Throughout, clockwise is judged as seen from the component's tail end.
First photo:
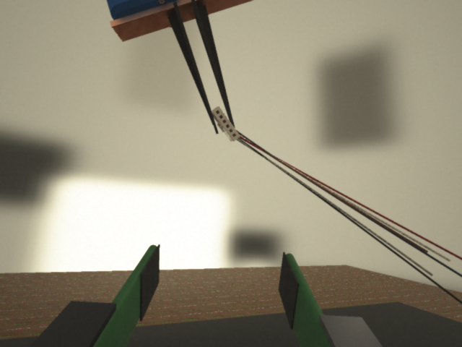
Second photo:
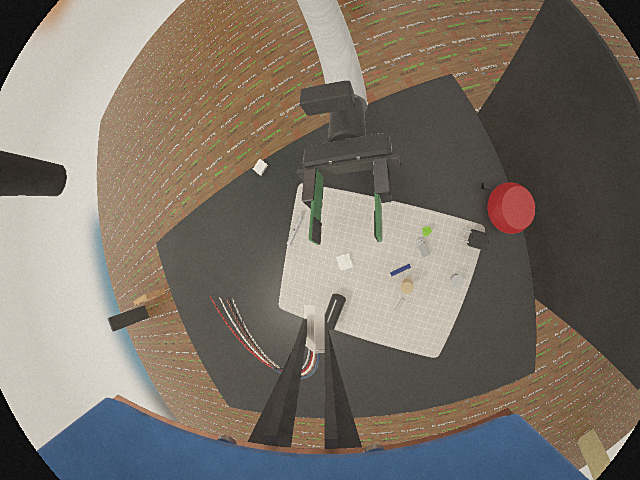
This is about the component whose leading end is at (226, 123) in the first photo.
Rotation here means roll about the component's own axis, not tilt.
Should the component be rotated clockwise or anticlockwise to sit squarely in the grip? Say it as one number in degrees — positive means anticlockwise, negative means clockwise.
18
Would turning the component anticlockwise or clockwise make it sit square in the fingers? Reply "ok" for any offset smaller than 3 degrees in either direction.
anticlockwise
